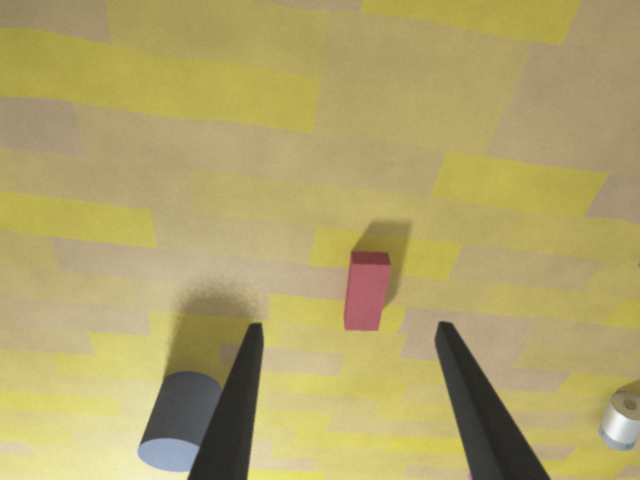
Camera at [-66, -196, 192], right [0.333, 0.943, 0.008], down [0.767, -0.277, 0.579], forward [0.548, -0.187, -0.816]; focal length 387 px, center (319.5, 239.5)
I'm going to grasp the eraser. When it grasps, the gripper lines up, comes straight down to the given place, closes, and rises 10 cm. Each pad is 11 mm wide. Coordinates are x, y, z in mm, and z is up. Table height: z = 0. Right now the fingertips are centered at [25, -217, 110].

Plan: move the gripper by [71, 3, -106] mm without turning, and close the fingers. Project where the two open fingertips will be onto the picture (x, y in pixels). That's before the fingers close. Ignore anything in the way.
[331, 272] and [416, 272]

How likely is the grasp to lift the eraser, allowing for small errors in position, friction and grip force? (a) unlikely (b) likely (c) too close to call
b
